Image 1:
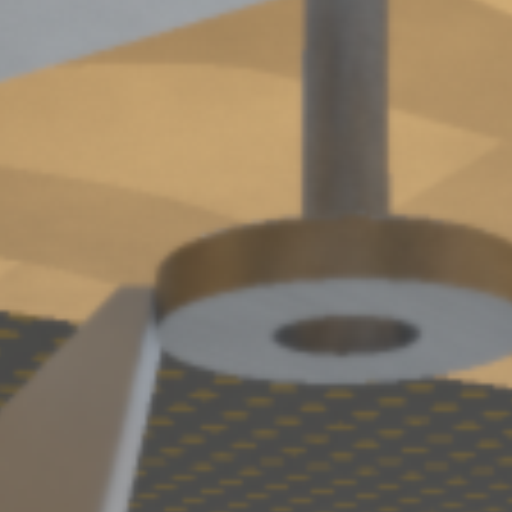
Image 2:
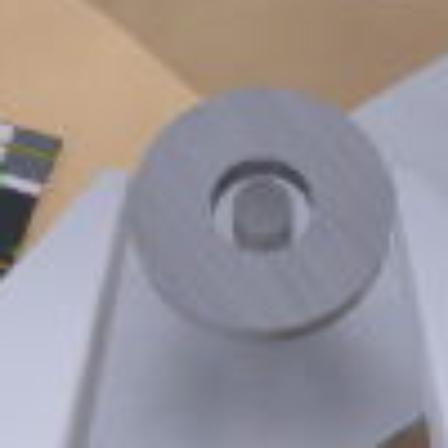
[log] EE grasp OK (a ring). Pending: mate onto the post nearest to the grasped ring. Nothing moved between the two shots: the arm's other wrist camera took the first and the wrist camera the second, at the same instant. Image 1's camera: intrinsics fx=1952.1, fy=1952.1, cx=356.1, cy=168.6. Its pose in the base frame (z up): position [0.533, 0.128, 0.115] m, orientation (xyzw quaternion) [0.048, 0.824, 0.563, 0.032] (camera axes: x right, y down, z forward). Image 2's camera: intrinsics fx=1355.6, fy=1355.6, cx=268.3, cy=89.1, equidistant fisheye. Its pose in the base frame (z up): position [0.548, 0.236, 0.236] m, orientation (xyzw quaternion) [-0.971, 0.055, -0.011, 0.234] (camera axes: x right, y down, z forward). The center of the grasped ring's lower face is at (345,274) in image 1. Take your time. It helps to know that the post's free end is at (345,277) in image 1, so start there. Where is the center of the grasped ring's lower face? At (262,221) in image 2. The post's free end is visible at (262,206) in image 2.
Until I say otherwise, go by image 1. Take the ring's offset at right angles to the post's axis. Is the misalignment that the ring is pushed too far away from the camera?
No
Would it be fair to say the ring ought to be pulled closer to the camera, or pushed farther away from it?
pushed
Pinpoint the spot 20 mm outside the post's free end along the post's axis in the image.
(345,477)
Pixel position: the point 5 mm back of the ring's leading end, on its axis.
(346,324)
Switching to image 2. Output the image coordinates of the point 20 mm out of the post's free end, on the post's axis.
(261,149)
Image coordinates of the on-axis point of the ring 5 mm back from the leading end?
(261,207)
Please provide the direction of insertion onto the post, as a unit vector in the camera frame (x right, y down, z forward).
[0.00, 0.45, 0.89]
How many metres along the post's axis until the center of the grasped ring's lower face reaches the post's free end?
0.001 m
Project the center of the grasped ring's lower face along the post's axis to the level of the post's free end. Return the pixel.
(262,222)
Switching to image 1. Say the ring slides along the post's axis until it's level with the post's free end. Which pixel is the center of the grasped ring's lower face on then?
(345,269)
